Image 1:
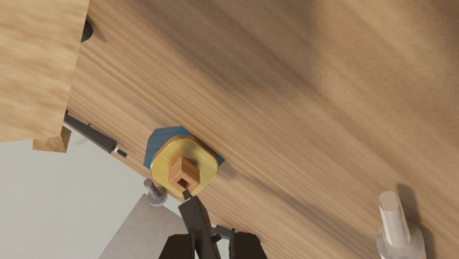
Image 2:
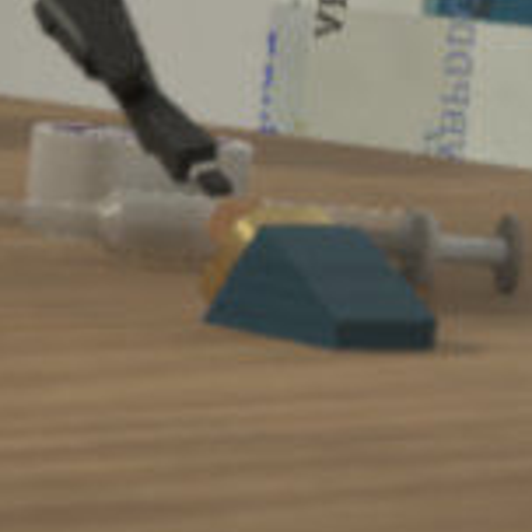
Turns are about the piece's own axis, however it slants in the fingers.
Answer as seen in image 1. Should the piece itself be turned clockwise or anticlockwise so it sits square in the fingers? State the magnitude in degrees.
Clockwise, 32 degrees
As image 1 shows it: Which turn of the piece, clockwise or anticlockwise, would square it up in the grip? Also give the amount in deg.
Clockwise, 32 degrees
